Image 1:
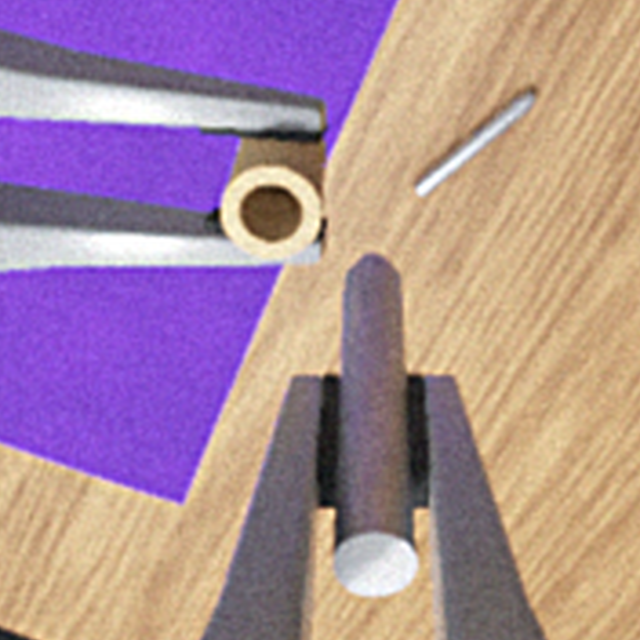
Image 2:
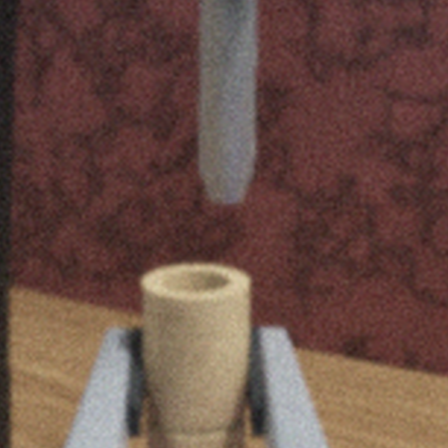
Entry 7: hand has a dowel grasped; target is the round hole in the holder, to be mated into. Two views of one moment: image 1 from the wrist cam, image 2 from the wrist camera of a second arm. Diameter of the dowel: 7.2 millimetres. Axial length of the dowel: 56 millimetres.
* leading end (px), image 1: (372, 267)
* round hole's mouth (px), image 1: (271, 213)
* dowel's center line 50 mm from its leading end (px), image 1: (374, 524)
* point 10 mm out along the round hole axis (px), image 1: (264, 247)
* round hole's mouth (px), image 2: (195, 281)
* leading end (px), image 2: (226, 199)
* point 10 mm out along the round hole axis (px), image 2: (195, 201)
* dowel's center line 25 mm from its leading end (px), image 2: (228, 10)
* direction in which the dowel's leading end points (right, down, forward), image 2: [-0.01, 0.98, 0.21]
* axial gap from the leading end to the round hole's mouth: 7.0 mm
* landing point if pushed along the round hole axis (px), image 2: (225, 250)
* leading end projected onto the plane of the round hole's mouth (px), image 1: (372, 243)
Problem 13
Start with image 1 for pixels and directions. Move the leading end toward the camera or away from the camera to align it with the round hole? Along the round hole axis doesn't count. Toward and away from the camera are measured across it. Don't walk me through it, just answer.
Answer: toward
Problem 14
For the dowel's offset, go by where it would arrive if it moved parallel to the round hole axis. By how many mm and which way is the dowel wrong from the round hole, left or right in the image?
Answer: 13.6 mm right
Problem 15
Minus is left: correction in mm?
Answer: -13.6 mm
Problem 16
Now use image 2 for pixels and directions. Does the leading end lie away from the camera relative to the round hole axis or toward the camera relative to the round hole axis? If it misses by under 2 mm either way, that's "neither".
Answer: away
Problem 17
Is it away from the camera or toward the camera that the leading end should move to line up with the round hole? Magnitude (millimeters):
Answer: toward, 13.3 mm
